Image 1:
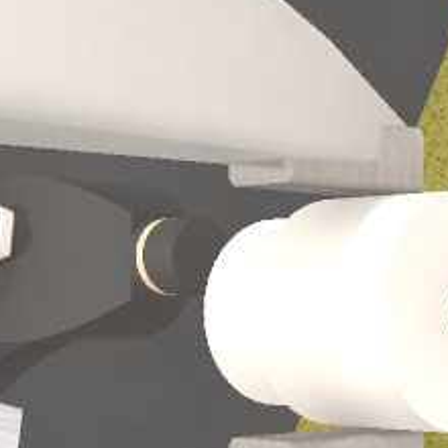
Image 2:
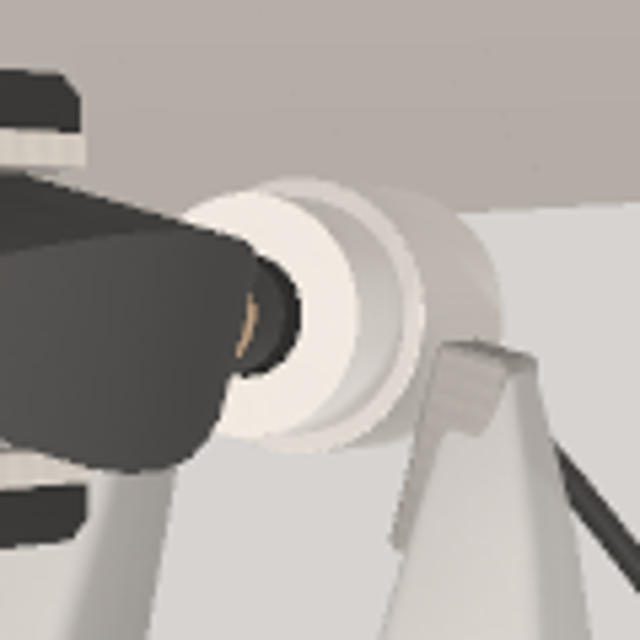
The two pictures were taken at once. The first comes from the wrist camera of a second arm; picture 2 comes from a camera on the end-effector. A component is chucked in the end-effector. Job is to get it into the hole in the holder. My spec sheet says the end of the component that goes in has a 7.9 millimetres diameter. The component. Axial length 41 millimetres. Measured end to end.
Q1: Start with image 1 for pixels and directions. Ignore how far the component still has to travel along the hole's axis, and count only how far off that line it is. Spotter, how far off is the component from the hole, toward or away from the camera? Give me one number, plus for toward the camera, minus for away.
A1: -1.8 mm
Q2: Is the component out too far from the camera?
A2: Yes
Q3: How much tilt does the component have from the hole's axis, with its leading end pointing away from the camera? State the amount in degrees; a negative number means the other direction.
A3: -0.2
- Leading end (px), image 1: (203, 255)
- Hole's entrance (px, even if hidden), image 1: (279, 312)
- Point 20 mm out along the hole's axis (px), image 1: (150, 312)
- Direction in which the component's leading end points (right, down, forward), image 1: [0.79, 0.00, -0.62]
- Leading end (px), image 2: (232, 313)
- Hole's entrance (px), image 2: (245, 315)
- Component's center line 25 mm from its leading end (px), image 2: (30, 310)
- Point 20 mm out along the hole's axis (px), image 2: (103, 313)
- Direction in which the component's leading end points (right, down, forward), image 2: [0.35, -0.02, 0.94]
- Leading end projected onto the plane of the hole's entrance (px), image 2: (321, 314)
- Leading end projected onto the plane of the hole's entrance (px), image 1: (292, 252)
